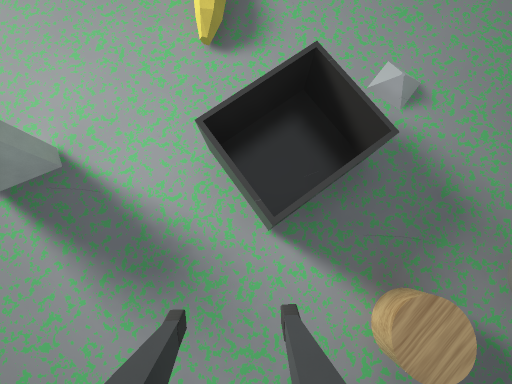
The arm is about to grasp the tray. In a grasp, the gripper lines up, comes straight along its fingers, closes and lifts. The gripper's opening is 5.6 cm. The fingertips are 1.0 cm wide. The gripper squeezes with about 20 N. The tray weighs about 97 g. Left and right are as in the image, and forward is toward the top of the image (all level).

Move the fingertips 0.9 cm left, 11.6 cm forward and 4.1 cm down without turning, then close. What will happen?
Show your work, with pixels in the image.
Open fingertips: (196, 155) and (263, 152)
Their height above the table: 1.3 cm
Way in: clear.
The fingers overlap it by 4.7 cm from their tips.
Width at the pads: 2.4 cm
Once gripped, the pads press on it head-on.
Weight: about 97 g
Center of mass: (290, 144)
The pads can hold that.
Answer: It's held firmly, and lifts cleanly.
